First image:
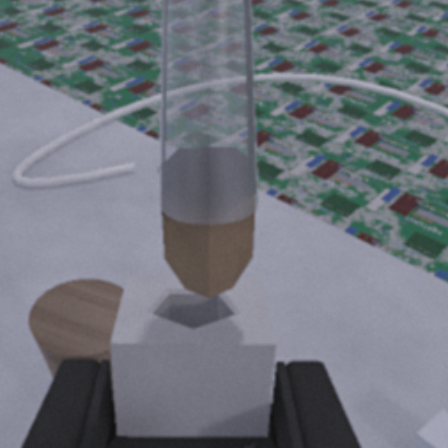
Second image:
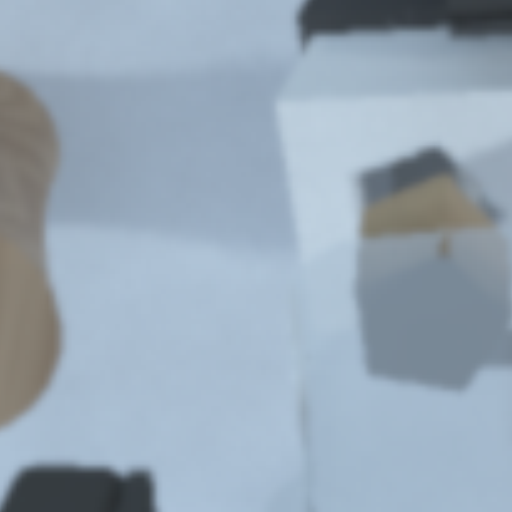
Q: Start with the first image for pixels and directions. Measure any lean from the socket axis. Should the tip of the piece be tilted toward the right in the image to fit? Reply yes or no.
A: no
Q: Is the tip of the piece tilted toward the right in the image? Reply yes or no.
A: yes
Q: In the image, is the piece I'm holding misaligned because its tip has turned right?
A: Yes
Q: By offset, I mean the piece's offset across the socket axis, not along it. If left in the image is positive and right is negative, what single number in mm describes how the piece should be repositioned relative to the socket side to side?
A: +1.9 mm
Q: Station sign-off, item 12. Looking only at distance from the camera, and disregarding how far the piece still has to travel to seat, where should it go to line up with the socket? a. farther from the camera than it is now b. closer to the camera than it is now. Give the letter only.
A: a
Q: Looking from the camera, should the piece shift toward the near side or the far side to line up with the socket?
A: Far side
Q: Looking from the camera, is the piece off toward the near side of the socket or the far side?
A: Near side
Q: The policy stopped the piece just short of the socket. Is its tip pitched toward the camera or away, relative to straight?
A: Its tip is pitched away from the camera.
